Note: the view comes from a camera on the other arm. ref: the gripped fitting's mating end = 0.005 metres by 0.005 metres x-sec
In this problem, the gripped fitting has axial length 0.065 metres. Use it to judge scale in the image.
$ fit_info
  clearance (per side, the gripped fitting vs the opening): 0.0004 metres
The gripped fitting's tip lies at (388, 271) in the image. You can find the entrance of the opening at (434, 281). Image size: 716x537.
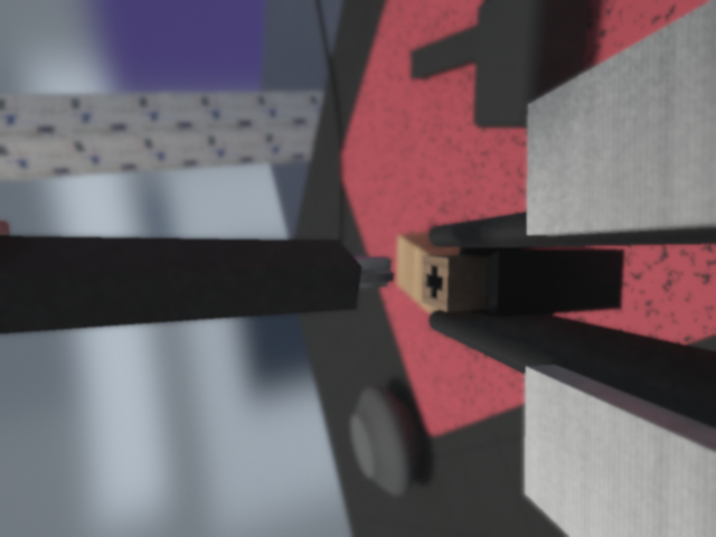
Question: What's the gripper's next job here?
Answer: Turn the gripped fitting 18° counterclockwise, as seen from its tail end. Shift the gripped fitting 2.1 mm down in the image and 4.7 mm away from the camera. Then push it straight in.
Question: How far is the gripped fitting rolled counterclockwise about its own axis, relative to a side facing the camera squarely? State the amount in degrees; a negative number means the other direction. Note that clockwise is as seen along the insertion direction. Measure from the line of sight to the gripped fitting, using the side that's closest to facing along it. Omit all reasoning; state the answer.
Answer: -24
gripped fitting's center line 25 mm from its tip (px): (234, 275)
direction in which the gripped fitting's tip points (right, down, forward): [0.94, -0.01, 0.35]
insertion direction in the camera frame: [0.94, -0.01, 0.35]
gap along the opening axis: 11.3 mm
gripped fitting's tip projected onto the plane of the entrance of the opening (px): (447, 270)
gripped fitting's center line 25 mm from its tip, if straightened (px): (234, 275)
